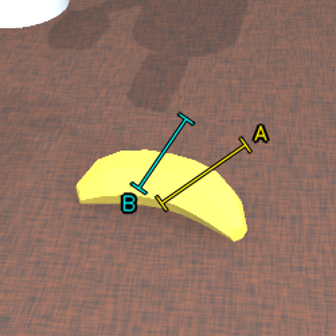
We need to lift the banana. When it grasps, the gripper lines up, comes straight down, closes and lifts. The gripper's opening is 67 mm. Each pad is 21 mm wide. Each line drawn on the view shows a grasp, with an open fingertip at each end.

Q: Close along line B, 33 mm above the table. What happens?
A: The fingers miss it, and close on air.
